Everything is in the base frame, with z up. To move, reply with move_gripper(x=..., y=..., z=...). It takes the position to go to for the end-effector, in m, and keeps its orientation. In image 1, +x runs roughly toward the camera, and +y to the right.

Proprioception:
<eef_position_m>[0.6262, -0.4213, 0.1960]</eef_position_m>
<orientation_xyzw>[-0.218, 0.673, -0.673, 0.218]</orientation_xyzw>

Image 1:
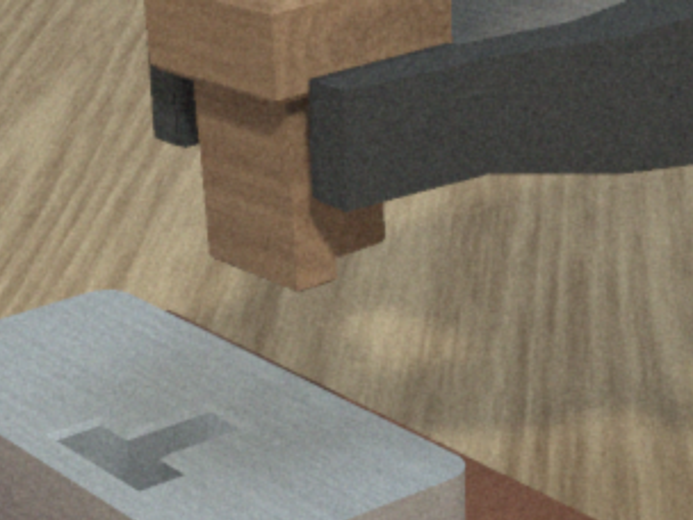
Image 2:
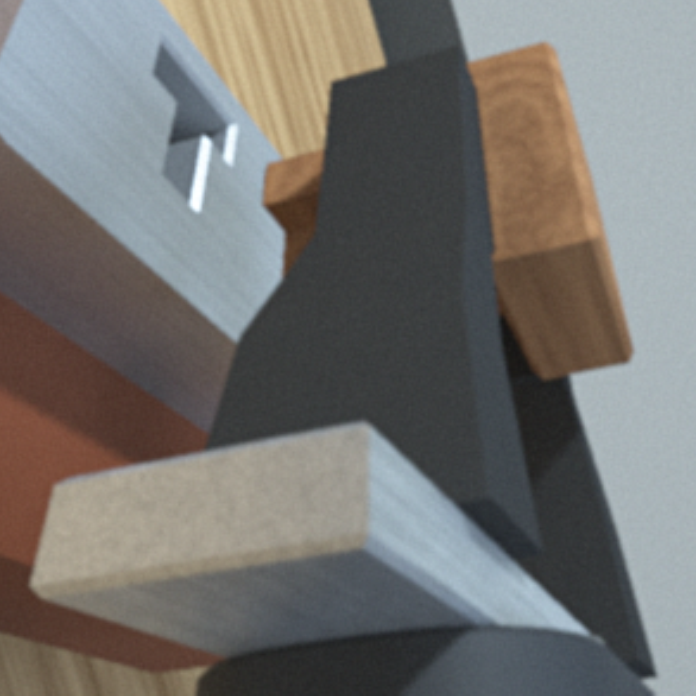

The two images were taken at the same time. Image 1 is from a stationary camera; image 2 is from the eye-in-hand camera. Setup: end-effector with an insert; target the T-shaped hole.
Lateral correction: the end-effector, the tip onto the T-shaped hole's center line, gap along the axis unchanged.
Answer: move_gripper(x=0.6460, y=-0.4446, z=0.1960)
